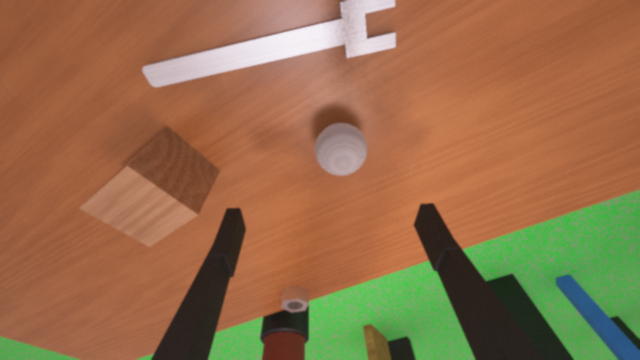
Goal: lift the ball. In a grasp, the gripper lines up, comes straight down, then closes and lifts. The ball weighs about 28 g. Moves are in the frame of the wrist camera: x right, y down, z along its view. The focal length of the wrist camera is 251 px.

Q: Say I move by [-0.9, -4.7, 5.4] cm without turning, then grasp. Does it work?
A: Yes

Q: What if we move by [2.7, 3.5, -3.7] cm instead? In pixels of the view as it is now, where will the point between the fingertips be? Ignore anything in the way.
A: [390, 301]

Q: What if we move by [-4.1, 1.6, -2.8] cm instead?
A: [253, 255]

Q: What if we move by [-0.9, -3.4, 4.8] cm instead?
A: [317, 167]

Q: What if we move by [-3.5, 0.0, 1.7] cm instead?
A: [279, 213]
